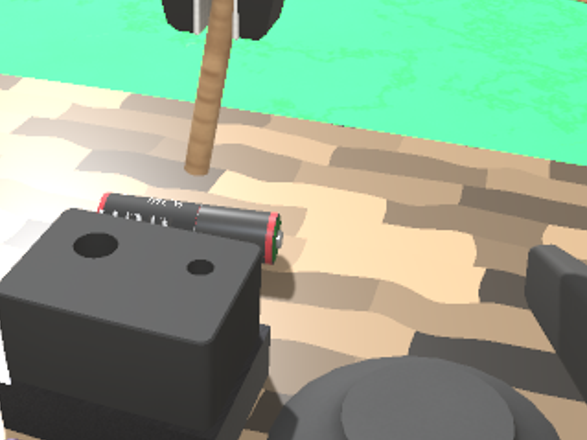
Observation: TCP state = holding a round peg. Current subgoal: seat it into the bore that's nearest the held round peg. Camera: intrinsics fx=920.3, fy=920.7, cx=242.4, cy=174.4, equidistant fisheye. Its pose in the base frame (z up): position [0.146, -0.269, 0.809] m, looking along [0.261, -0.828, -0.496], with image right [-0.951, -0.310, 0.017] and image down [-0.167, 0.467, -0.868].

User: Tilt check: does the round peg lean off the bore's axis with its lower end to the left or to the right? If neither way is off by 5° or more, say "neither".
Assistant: left
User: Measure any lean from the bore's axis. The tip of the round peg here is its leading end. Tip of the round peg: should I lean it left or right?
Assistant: Right.
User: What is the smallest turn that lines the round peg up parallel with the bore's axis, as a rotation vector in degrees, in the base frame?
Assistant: [1, 9, 0]
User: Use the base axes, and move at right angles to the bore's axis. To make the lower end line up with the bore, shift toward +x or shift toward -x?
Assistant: -x
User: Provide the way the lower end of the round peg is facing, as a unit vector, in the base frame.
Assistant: [0.16, -0.01, -0.99]
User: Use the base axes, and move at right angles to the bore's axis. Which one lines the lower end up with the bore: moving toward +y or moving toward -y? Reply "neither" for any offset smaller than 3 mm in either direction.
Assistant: neither
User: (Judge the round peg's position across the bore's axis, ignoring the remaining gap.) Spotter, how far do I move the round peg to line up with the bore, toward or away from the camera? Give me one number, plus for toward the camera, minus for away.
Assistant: +2 mm
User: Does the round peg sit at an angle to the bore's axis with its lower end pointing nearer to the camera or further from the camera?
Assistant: further
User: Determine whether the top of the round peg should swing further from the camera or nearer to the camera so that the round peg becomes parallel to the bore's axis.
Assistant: further
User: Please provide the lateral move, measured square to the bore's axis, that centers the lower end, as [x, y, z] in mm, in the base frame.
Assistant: [-1.3, 1.9, 0.0]
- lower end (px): [196, 169]
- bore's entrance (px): [200, 267]
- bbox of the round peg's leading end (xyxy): [184, 162, 208, 176]
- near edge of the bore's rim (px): [200, 275]
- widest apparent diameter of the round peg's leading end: 25 px
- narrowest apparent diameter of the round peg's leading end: 14 px
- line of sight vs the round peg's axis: 57.2°
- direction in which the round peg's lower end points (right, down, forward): [-0.17, 0.82, 0.54]
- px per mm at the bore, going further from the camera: 2.8
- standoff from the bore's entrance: 22 mm
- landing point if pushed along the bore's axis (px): [197, 261]
